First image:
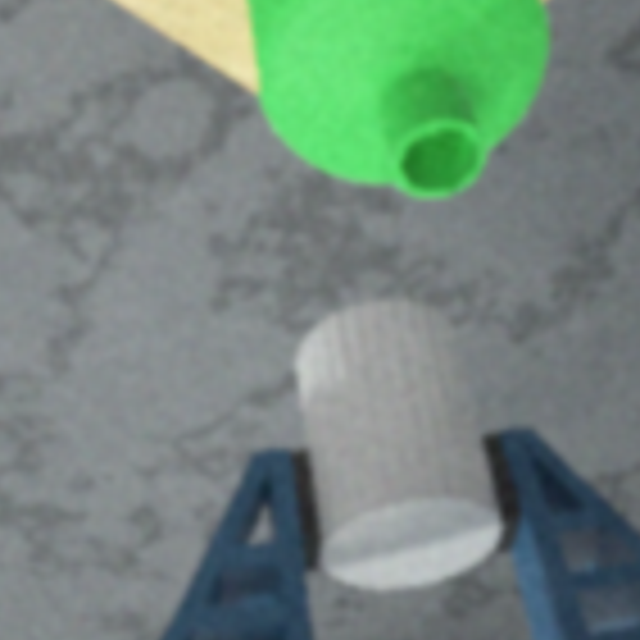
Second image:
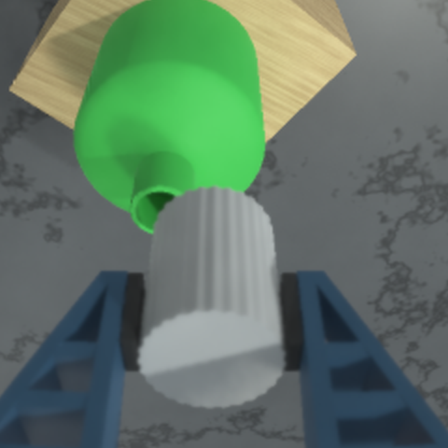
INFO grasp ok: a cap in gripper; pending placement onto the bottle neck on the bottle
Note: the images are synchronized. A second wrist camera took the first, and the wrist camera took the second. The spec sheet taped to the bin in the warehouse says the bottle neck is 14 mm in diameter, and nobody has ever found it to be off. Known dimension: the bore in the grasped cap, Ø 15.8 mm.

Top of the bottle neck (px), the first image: [439, 160]
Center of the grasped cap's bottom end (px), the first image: [377, 352]
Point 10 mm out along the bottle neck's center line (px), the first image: [454, 205]
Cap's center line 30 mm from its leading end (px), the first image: [411, 545]
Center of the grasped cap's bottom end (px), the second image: [213, 235]
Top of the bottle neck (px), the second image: [161, 212]
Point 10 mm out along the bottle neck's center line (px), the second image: [158, 243]
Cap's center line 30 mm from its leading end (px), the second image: [211, 362]
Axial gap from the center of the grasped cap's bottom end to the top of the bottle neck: 23.3 mm
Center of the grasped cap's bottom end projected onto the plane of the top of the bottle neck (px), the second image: [214, 160]
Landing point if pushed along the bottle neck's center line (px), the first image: [353, 239]
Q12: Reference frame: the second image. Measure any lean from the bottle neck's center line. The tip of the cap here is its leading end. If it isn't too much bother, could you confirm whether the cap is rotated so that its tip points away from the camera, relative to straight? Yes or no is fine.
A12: Yes
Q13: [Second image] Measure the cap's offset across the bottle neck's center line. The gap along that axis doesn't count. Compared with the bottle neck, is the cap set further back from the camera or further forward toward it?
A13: Further forward
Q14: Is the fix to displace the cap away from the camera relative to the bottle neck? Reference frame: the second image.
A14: Yes
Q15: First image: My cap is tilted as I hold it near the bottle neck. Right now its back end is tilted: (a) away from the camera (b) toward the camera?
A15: a
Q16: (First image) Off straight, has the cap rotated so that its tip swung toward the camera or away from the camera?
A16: Toward the camera
